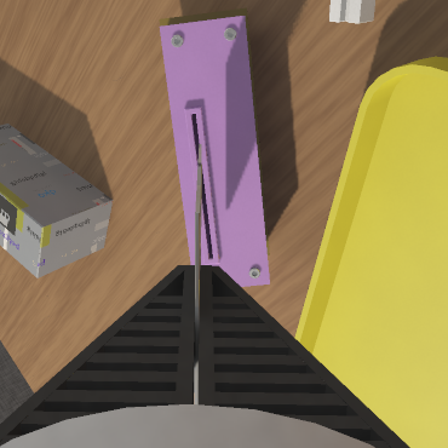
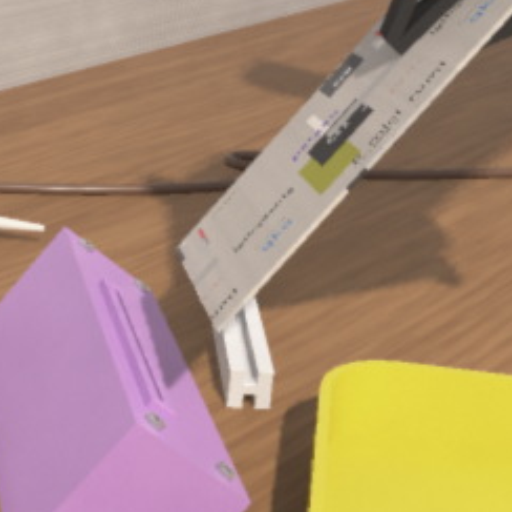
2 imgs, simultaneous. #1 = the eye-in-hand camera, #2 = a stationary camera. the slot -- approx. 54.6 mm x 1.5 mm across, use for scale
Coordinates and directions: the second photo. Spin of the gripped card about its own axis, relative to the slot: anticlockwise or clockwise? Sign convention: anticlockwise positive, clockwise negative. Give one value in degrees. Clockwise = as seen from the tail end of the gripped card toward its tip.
-7.1
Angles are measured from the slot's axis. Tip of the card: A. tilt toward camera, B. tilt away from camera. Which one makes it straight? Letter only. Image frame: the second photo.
B
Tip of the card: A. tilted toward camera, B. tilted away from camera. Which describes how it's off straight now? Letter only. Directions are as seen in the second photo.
A
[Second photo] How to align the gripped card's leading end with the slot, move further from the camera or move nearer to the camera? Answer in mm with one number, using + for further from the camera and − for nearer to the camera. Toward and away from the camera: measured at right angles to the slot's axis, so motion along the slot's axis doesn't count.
7
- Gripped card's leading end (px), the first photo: [199, 222]
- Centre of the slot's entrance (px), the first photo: [202, 188]
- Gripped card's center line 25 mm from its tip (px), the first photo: [199, 246]
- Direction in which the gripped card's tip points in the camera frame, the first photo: [0.02, -0.25, 0.97]
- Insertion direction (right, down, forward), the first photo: [0.04, -0.29, 0.96]
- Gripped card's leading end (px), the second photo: [195, 287]
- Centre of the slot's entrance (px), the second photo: [137, 339]
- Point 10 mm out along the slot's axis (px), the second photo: [169, 304]
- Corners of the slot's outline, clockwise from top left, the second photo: [114, 286], [119, 290], [165, 401], [159, 396]
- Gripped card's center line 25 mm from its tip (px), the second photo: [279, 193]
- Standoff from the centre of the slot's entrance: 17 mm
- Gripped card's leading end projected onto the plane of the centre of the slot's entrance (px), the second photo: [138, 350]
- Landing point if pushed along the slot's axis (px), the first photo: [201, 207]
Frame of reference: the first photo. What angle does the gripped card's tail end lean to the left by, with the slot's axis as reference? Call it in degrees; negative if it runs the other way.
-0.7
